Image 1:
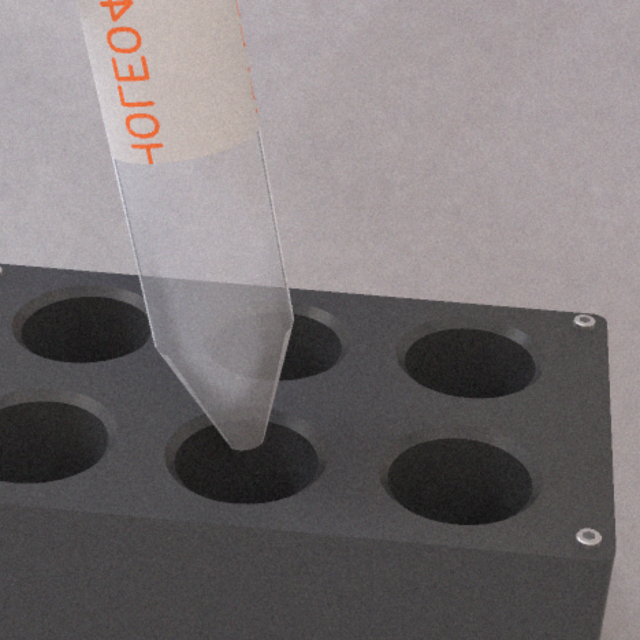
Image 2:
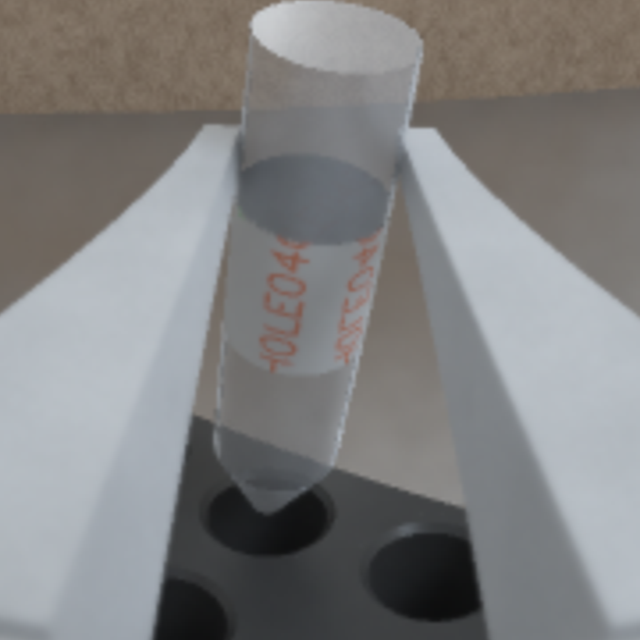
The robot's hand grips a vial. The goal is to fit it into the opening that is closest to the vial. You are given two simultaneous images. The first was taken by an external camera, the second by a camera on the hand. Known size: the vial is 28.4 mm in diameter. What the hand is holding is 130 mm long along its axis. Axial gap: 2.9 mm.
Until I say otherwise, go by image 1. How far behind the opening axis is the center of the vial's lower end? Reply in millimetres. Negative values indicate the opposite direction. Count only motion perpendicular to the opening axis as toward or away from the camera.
0.0
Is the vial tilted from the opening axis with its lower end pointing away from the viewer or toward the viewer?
Toward
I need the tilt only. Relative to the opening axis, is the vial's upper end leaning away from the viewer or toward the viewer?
Away
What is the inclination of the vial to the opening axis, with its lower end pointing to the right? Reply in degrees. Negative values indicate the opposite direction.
+10
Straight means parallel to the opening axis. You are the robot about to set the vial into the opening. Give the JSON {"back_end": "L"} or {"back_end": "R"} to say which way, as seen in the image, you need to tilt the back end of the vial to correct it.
{"back_end": "R"}
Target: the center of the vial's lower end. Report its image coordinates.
(246, 442)
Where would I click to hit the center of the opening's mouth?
(246, 453)
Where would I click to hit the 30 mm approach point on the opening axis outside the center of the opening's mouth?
(245, 331)
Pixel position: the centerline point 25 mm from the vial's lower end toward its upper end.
(224, 332)
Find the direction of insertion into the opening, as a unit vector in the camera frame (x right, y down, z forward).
[-0.03, 0.79, 0.61]
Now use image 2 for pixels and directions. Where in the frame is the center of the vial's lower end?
(266, 502)
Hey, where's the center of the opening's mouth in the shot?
(267, 510)
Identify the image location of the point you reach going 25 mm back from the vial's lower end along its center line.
(275, 444)
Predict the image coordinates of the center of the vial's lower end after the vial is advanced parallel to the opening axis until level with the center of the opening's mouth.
(266, 510)
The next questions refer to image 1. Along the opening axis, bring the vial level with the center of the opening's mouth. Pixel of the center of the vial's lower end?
(246, 453)
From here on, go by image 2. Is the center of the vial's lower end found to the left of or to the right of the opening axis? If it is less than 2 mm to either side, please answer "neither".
neither
